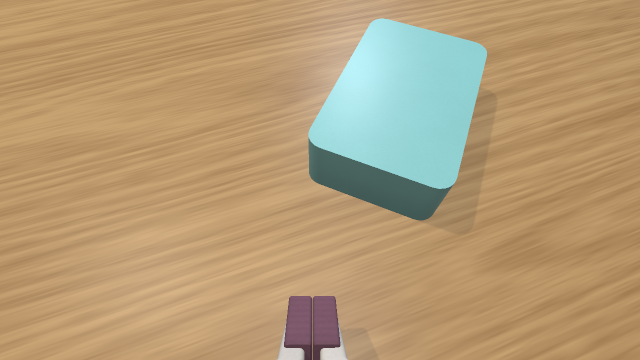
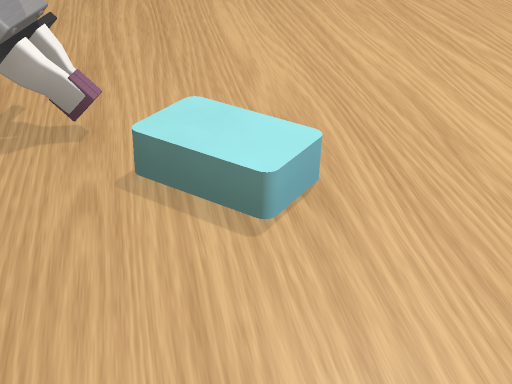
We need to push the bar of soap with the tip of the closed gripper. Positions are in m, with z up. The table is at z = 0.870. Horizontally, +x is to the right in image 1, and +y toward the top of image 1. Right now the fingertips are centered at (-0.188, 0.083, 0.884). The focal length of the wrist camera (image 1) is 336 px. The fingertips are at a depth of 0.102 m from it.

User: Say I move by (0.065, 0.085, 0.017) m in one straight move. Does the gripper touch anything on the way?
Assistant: Yes.
